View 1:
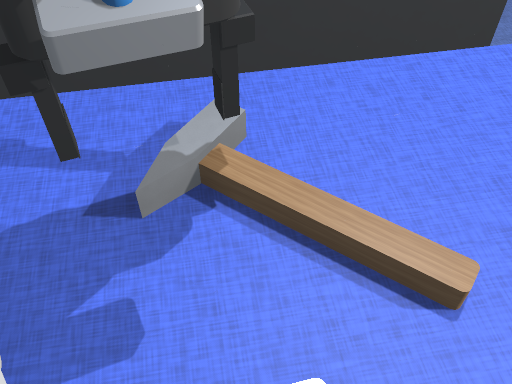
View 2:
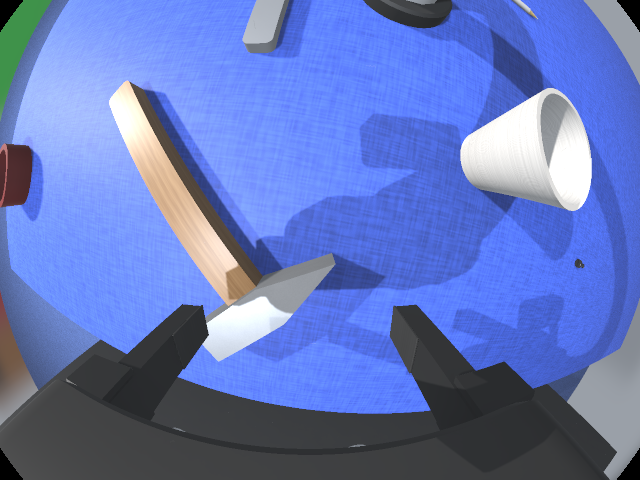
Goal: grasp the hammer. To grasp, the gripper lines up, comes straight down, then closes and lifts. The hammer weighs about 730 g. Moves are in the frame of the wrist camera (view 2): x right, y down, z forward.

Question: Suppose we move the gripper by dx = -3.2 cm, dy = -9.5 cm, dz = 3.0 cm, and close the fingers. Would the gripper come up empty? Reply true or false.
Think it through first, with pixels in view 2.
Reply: Open fingertips: [187, 169] and [329, 160]
Their height above the table: 1.4 cm
Way in: a finger hits the hammer at [179, 181].
Answer: true
